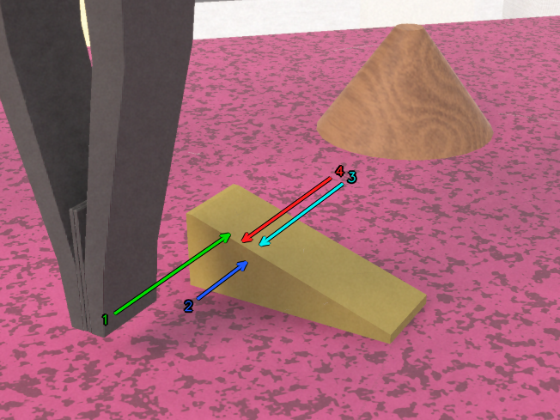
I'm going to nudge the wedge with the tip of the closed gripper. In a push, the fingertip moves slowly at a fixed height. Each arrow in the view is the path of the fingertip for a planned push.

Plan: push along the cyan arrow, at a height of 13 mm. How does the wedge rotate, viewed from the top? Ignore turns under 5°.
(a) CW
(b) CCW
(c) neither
b
